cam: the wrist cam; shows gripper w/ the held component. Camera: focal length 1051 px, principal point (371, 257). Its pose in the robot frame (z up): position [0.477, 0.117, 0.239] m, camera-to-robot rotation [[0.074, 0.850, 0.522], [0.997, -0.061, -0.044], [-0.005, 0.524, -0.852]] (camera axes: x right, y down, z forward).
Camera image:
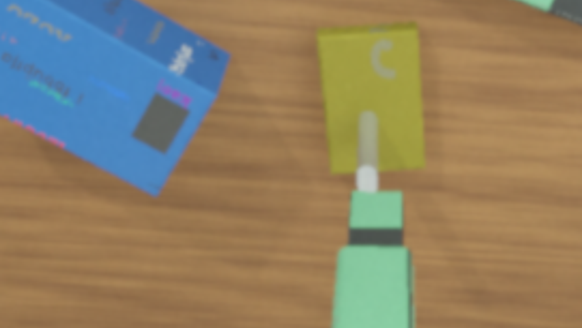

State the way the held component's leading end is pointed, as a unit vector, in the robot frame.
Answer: [-0.03, 0.01, -1.00]
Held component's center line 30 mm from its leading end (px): (374, 309)
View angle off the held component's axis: 31 deg
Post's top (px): (367, 180)
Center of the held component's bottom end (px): (376, 219)
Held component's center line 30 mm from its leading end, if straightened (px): (376, 305)
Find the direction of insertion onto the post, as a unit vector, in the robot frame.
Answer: [0.00, 0.00, -1.00]
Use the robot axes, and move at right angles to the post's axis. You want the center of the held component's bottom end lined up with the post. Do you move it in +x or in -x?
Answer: +x
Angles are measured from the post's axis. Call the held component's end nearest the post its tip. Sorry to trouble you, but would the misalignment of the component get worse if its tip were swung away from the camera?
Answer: No
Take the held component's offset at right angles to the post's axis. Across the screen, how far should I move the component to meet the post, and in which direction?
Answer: 2 mm to the left
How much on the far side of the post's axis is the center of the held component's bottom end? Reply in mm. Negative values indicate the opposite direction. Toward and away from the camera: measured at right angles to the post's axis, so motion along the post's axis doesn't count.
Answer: -3
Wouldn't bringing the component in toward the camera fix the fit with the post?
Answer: No
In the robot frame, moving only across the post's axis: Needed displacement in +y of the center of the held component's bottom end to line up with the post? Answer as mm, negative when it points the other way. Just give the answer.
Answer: -2
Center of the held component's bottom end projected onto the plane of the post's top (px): (376, 168)
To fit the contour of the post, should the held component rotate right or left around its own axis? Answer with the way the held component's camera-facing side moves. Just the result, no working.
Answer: Left
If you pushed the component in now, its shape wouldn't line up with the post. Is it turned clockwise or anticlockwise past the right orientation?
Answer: It's turned clockwise past it.
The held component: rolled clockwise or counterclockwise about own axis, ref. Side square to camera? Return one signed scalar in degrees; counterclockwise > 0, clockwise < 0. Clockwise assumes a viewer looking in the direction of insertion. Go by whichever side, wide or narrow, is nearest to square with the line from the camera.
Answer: +1
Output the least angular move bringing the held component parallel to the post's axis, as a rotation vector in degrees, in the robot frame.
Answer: [-1, -2, 0]
